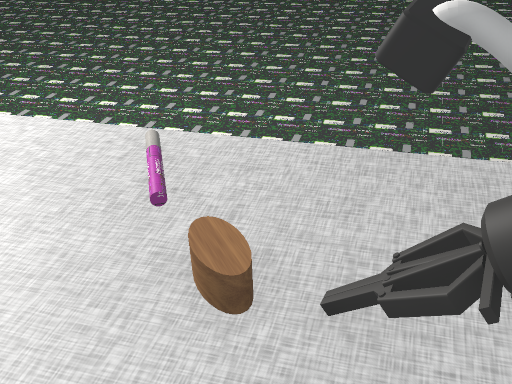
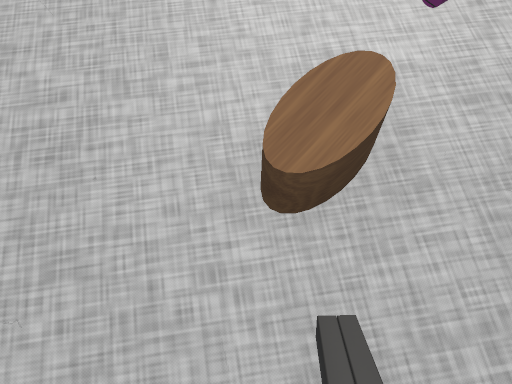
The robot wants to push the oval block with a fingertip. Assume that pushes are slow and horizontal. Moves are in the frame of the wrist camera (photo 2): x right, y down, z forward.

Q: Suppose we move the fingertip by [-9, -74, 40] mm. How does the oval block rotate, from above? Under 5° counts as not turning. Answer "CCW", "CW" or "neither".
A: CW

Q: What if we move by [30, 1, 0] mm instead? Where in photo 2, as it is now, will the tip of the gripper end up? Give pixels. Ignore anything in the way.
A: [415, 329]

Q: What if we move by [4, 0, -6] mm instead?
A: [348, 331]
